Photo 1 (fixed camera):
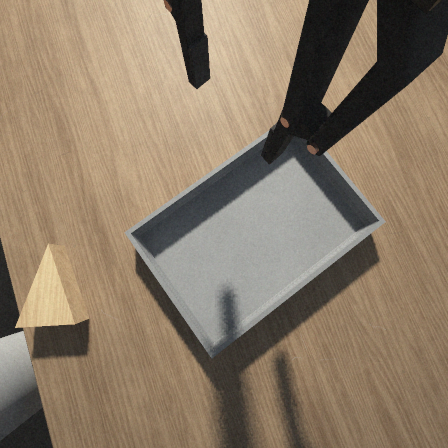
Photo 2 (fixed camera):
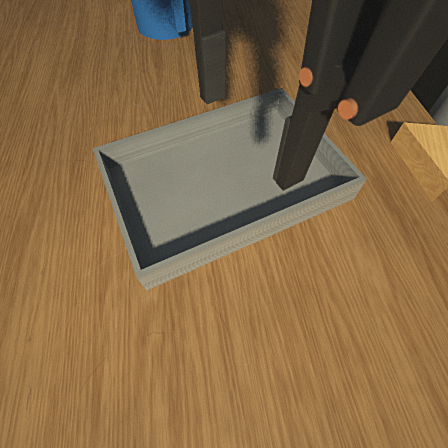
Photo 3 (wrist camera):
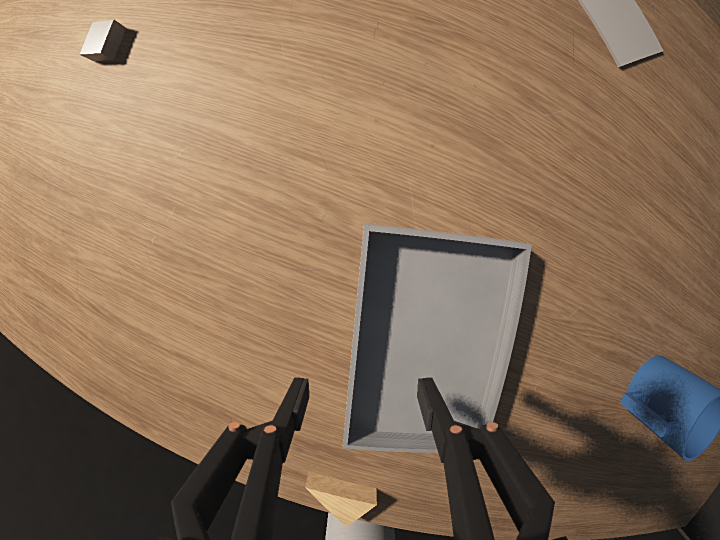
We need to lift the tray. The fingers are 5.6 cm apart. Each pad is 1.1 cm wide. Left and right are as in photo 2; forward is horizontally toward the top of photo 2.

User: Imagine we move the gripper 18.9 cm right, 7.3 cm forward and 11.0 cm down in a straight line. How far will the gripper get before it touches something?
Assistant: About 20.5 cm
